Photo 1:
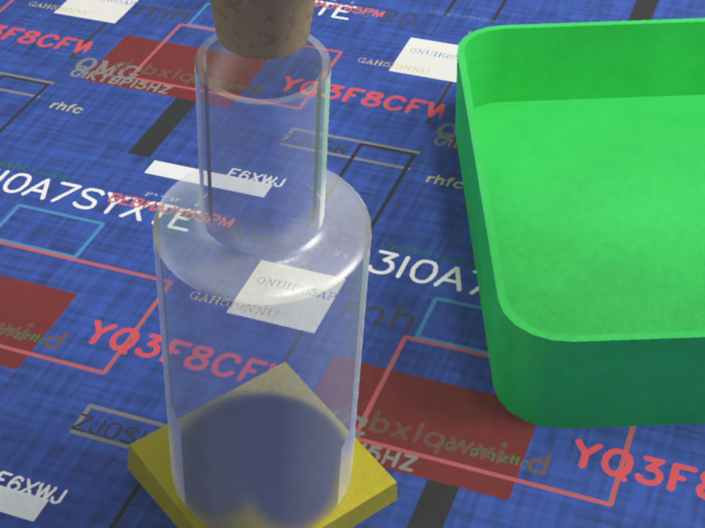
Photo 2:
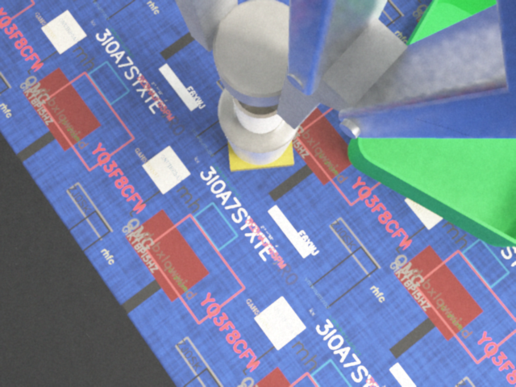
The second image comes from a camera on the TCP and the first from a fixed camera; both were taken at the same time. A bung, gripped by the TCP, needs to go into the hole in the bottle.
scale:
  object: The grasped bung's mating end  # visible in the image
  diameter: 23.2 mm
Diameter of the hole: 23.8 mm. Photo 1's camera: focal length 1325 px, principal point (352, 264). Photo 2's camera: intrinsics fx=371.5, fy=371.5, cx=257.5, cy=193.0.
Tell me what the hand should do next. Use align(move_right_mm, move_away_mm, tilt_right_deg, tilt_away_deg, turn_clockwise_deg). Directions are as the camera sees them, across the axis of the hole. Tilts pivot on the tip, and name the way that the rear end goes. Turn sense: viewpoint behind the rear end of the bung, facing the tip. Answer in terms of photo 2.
align(0.1, -0.1, 0, 0, 0)
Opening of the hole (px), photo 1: (263, 61)
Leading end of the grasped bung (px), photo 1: (262, 31)
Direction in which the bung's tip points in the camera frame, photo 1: [-0.05, 0.70, 0.71]
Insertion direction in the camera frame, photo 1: [-0.05, 0.70, 0.71]
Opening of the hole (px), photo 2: (261, 88)
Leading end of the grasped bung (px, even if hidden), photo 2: (261, 84)
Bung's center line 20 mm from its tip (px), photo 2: (261, 68)
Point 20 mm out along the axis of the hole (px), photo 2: (261, 74)
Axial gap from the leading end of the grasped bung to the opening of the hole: 7 mm
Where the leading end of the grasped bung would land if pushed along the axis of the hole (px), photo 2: (260, 88)
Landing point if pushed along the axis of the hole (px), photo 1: (262, 61)
